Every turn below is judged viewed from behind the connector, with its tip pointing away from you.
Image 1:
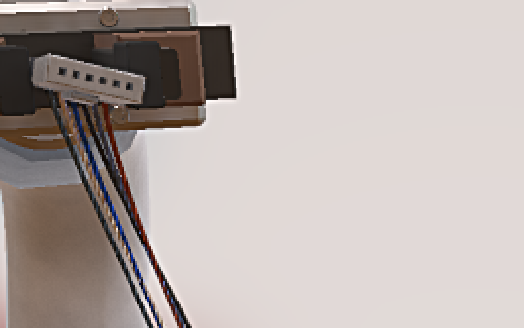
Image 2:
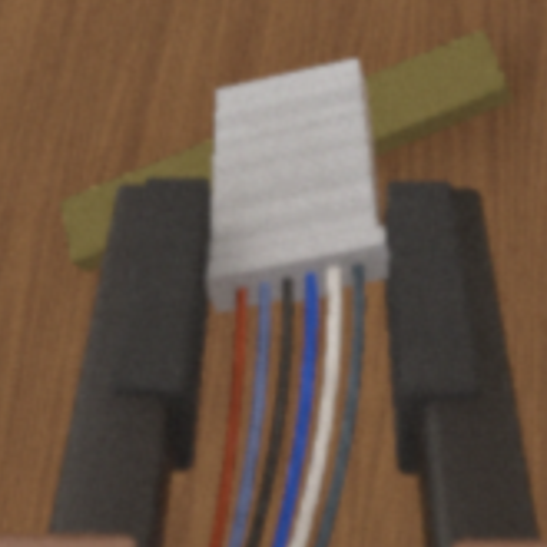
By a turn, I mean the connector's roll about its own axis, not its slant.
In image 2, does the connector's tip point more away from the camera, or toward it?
Away

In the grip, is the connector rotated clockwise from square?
No
